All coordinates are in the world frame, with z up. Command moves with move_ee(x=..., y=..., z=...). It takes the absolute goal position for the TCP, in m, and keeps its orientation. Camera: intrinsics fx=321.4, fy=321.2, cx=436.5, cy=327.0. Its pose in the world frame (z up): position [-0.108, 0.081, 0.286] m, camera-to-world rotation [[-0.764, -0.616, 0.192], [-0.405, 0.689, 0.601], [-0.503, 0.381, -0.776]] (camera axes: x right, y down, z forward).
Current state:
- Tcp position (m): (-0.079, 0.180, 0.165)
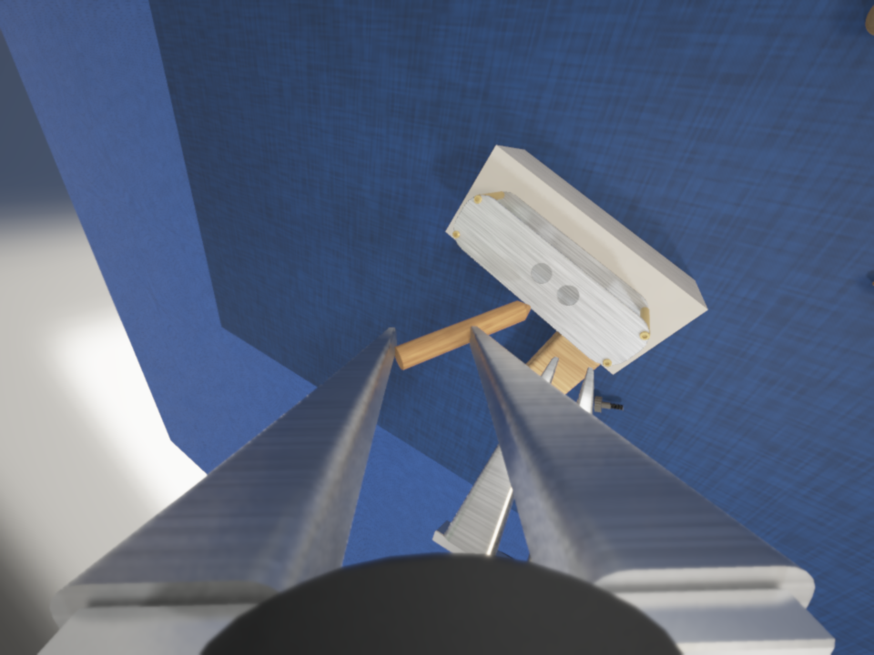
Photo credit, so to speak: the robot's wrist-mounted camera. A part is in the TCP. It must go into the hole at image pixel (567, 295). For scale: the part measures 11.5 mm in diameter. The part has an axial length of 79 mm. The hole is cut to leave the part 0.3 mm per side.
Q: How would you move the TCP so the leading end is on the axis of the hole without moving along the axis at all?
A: move_ee(x=-0.092, y=0.168, z=0.165)
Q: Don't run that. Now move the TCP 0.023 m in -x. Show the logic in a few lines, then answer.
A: Now at (-0.079, 0.180, 0.165)
Move by (-0.023, 0.000, 0.000)
x: -0.079 - 0.023 = -0.102
y: 0.180 + 0.000 = 0.180
z: 0.165 + 0.000 = 0.165
So: move_ee(x=-0.102, y=0.180, z=0.165)
